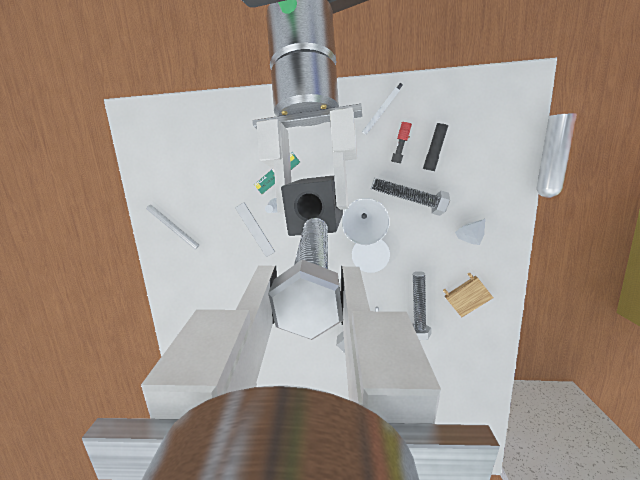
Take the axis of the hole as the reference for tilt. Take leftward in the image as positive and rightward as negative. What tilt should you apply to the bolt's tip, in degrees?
-7°

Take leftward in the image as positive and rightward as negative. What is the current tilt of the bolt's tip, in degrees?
7°

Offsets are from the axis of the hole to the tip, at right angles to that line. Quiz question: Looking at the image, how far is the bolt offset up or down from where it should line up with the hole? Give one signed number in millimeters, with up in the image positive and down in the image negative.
-16.5 mm

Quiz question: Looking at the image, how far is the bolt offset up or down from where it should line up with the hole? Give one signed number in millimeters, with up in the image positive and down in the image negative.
-16.5 mm

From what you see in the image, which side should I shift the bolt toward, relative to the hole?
The left

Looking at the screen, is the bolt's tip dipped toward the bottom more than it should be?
No

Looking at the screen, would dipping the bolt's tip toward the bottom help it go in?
Yes

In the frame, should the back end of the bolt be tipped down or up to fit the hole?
up
